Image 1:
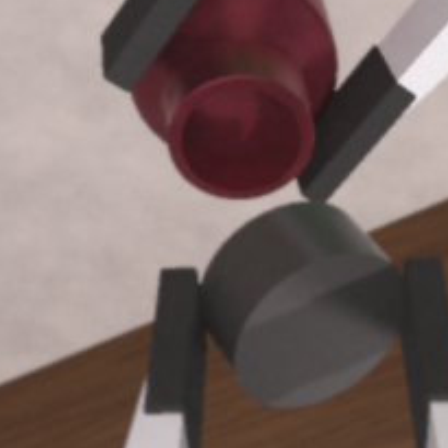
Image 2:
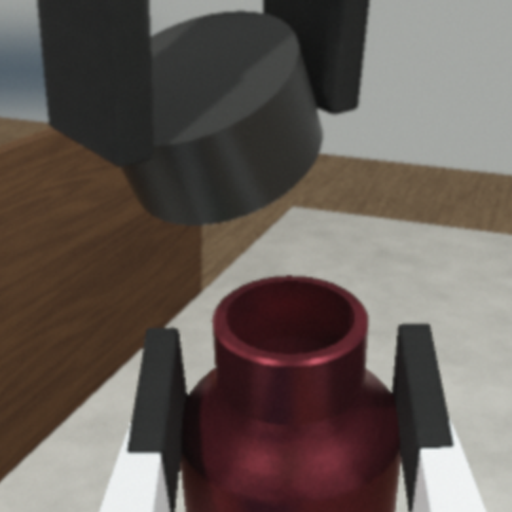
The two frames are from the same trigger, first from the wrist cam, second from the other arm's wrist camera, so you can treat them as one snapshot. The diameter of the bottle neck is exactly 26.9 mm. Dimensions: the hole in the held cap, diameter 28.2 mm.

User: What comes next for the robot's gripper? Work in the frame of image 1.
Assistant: Tilt the held cap's tail end 20° left, pivoting on its leading end. Shift the held cap 4.0 mm left and 10.1 mm to the near side. Then slide it straight on.
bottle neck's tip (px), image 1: (241, 142)
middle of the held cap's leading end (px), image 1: (282, 278)
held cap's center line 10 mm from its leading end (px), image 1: (309, 314)
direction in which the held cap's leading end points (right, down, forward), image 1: [-0.46, -0.58, 0.67]
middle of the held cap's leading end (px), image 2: (226, 156)
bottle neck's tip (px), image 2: (290, 315)
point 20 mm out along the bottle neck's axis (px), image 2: (290, 210)
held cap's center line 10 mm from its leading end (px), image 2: (205, 103)
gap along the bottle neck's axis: 27.0 mm
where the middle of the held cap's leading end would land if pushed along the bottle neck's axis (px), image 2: (233, 301)
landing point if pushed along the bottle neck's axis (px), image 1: (269, 184)

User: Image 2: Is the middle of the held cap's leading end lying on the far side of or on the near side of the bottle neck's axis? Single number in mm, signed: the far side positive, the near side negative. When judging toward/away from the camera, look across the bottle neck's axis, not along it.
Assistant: +4.8
